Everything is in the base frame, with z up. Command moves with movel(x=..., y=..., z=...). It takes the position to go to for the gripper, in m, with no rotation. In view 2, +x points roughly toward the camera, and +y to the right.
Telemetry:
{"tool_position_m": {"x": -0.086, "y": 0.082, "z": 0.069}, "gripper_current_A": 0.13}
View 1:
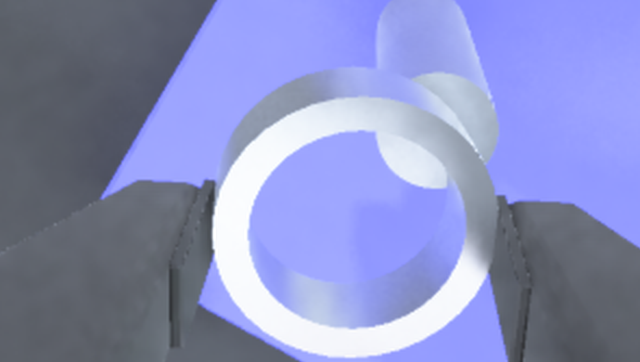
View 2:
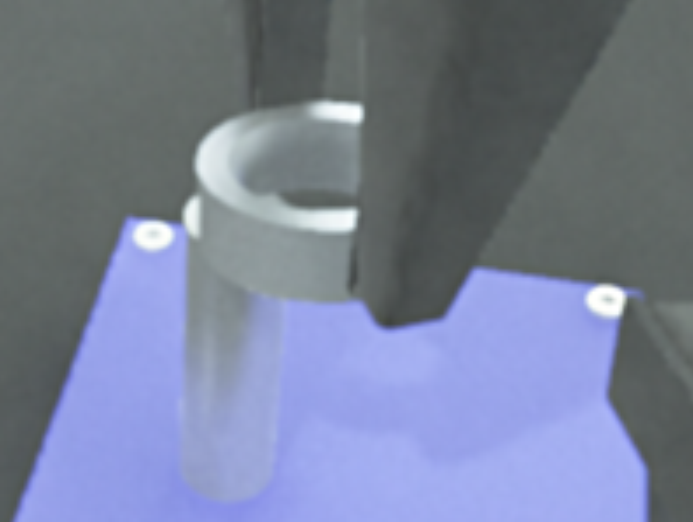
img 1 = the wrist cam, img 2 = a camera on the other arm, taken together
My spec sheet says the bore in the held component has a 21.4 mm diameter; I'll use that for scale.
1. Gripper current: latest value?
0.13 A

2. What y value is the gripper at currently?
0.082 m

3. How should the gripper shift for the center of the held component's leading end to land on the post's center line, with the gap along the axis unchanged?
movel(x=-0.093, y=0.073, z=0.069)
